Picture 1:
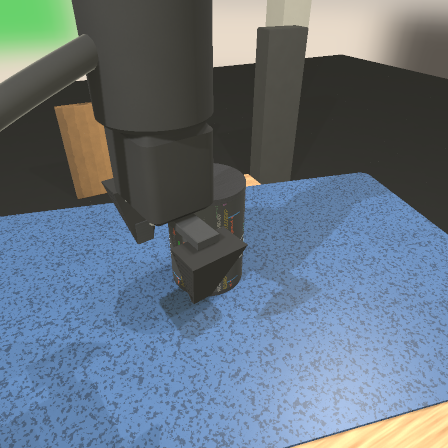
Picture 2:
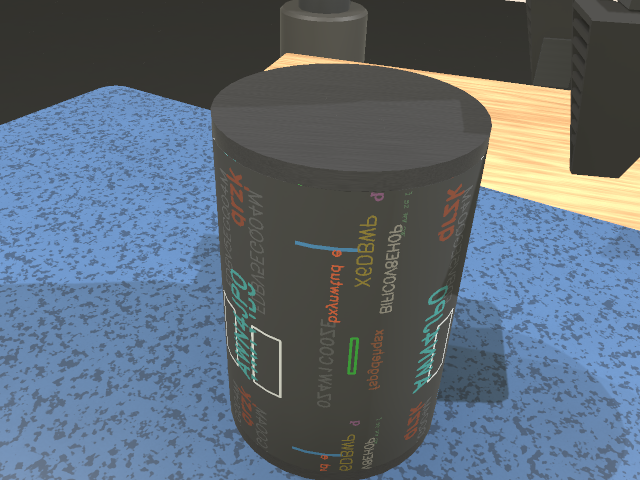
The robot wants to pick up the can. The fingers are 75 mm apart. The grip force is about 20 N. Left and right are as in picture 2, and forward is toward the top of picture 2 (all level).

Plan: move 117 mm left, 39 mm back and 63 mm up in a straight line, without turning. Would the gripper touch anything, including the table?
Yes.
